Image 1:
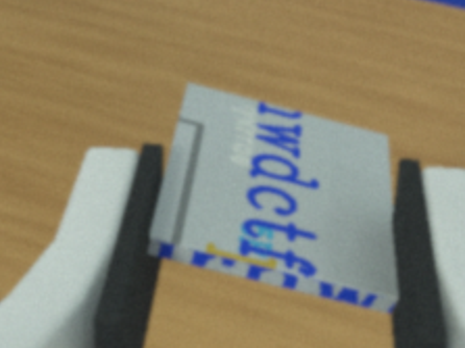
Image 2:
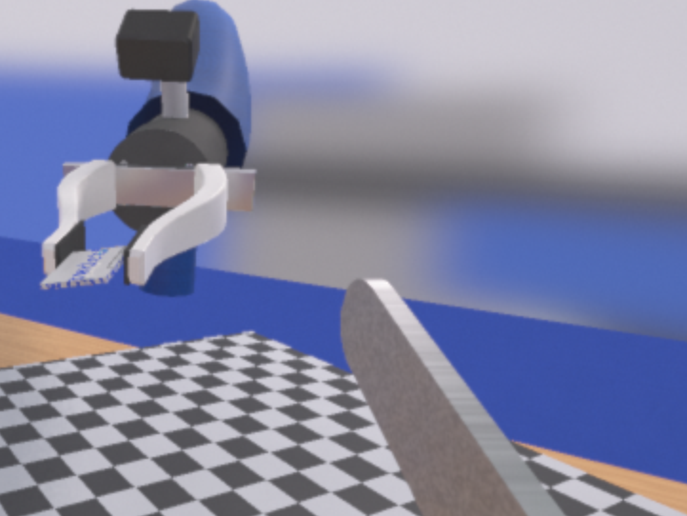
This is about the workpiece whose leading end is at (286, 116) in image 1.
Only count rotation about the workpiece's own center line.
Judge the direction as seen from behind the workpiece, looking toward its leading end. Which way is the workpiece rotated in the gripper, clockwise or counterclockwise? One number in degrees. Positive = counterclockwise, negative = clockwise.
-12
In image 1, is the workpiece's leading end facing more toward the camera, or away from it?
away
